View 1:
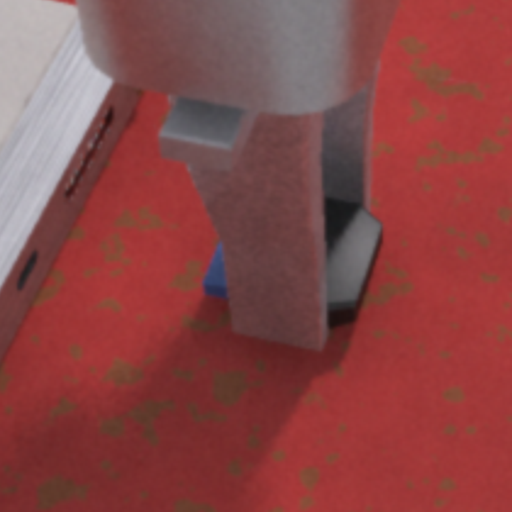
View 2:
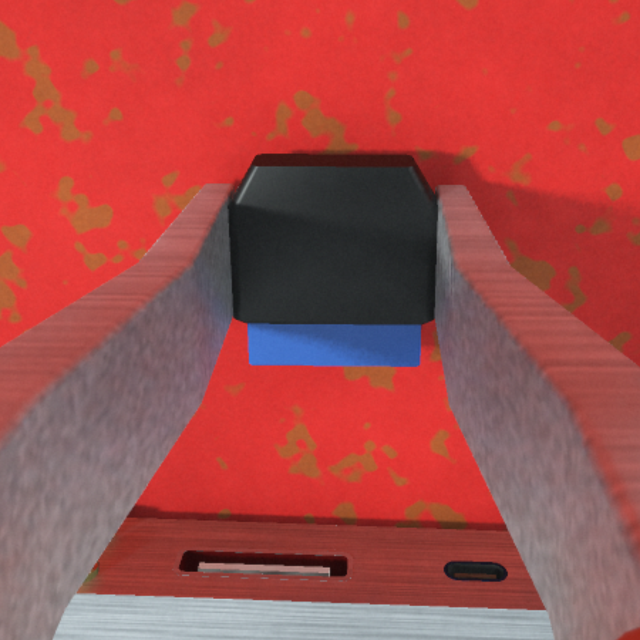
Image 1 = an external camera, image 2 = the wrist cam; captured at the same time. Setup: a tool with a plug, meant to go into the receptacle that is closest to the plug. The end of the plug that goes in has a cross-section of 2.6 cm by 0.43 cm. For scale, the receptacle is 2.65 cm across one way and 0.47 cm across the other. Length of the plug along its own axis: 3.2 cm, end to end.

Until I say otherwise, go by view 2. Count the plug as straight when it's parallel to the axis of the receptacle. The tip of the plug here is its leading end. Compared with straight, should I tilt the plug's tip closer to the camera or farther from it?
Closer to the camera.

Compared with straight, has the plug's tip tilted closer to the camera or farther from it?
Farther from the camera.

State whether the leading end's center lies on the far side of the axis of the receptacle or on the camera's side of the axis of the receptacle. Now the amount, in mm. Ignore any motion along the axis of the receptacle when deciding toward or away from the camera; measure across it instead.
Far side, 4 mm

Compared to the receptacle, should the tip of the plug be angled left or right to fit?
Left.

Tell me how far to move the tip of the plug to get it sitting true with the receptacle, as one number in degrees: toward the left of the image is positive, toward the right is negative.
2°

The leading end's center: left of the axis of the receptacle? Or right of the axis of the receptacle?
Right

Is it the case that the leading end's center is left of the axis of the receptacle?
No
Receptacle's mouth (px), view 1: (90, 153)
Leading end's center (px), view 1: (222, 241)
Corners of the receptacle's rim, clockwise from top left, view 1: (112, 103), (113, 118), (67, 205), (65, 190)
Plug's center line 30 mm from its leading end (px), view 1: (360, 270)
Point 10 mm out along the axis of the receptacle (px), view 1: (133, 164)
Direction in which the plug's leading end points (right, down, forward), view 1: [-0.96, -0.20, 0.20]
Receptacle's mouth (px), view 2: (264, 563)
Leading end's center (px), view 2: (334, 359)
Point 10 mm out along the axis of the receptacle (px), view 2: (264, 509)
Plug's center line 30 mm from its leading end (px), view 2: (333, 172)
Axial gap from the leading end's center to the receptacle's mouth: 33 mm
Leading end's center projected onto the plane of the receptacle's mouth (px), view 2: (330, 543)
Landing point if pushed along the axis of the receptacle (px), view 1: (73, 203)

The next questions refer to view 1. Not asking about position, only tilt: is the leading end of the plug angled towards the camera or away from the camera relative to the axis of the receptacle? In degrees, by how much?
Away, 1°
